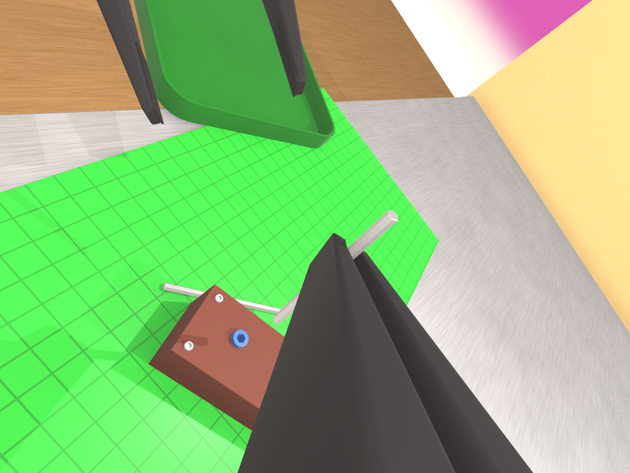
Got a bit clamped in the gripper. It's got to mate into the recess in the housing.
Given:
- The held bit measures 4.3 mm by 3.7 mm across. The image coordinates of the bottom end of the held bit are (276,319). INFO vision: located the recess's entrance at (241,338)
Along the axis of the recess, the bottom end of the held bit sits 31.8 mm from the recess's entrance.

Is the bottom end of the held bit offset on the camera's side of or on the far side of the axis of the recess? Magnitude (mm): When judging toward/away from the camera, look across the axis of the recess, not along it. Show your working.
Leading end at (276,319), recess at (241,338)
Gap along the axis ≈ 31.8 mm
Pushed straight in, it lands at (241,337)
Its miss has a component of 0.2 px away from the camera
Scale that way ≈ 1.78 px/mm
Offset = 0.2 / 1.78 = 0.1 mm
Answer: far side, 0.1 mm

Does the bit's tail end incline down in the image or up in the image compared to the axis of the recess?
up

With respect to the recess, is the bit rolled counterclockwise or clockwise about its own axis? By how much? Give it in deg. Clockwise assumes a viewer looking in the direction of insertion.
Unclear from this view: probably between 3° clockwise and 28° counterclockwise. A closer look or another angle would help.

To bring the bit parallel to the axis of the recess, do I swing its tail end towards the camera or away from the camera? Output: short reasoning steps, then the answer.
Leading end at (276,319)
50 mm back along its center line: (339,263)
If it were straight, that would be at (355,280)
The difference has a component of 5.6 px towards the camera
At about 1.81 px/mm, that's 5.6 / 1.81 = 3.1 mm
Its tail end leans asin(3.1 / 50) = 4° that way, so its leading end points away from the camera
Answer: away
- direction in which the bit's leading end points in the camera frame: [-0.51, 0.54, 0.67]
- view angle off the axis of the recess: 32°
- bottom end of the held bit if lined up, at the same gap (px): (276,320)
